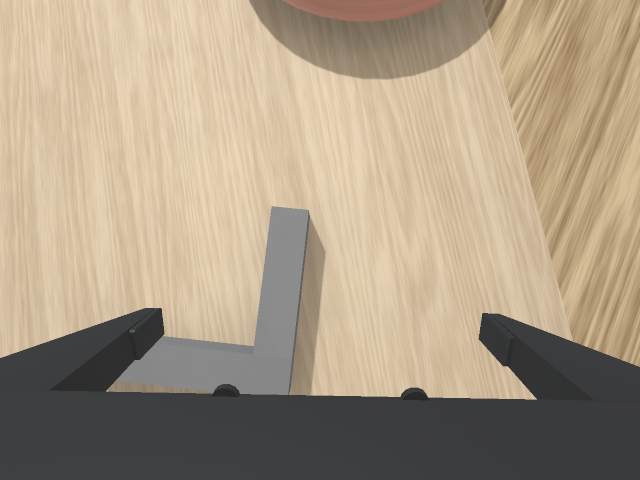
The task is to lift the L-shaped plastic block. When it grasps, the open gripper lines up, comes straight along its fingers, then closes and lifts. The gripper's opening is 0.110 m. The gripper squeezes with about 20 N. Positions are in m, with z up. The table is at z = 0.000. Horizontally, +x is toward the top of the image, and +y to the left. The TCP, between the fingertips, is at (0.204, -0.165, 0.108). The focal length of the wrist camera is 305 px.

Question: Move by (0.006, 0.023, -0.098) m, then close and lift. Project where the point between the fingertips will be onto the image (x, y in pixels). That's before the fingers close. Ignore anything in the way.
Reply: (286, 291)

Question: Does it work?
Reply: Yes.
